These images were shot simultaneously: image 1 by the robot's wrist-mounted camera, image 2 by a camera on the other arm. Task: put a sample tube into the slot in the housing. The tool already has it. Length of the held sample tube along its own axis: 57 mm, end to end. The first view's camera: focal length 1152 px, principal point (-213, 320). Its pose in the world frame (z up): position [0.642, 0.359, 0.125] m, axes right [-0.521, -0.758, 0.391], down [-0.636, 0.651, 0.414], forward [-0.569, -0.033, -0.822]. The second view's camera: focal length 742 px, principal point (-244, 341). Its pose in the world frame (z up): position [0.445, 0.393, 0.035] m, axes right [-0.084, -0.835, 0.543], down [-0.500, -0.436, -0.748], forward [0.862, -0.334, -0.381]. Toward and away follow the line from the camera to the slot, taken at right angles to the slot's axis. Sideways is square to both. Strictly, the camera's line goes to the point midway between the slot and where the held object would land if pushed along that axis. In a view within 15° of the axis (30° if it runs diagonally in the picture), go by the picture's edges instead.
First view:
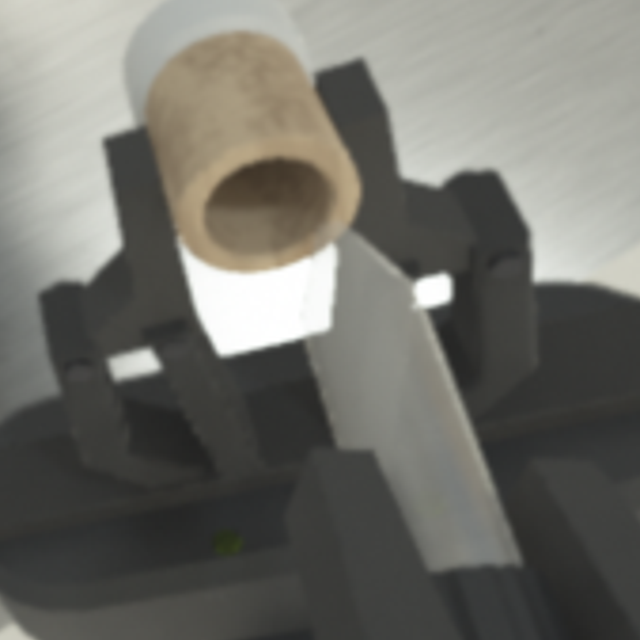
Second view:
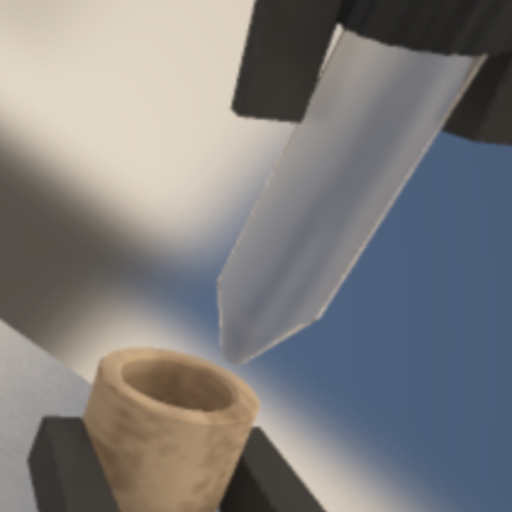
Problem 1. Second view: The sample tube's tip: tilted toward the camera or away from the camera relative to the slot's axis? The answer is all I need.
away
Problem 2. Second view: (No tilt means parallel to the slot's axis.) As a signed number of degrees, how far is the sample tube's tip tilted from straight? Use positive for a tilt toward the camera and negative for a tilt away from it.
-12°
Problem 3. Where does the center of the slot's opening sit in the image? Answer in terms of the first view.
(266, 210)
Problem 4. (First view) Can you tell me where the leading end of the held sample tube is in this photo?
(331, 229)
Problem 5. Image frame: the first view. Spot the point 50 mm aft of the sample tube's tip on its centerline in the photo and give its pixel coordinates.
(466, 623)
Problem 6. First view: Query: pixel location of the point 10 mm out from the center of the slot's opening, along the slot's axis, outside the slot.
(286, 260)
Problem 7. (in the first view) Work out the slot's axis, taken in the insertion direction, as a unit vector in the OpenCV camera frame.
[0.07, -0.67, 0.74]
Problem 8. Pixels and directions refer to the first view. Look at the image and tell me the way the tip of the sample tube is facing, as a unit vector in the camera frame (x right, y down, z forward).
[0.00, -0.82, 0.57]
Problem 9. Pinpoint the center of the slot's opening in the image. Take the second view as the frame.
(176, 381)
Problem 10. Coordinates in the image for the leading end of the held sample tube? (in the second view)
(233, 357)
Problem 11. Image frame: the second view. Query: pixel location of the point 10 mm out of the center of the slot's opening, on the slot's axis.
(197, 322)
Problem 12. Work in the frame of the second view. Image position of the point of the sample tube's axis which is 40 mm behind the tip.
(382, 94)
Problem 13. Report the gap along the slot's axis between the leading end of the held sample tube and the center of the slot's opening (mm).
5.3 mm
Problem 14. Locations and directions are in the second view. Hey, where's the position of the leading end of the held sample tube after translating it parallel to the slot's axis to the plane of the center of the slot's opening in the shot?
(222, 387)
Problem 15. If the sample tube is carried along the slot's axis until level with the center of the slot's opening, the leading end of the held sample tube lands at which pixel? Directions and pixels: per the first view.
(319, 204)
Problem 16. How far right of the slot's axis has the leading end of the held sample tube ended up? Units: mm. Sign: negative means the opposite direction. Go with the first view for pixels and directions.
6.0
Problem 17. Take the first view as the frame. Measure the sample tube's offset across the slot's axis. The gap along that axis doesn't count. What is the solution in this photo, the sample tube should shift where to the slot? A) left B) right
A
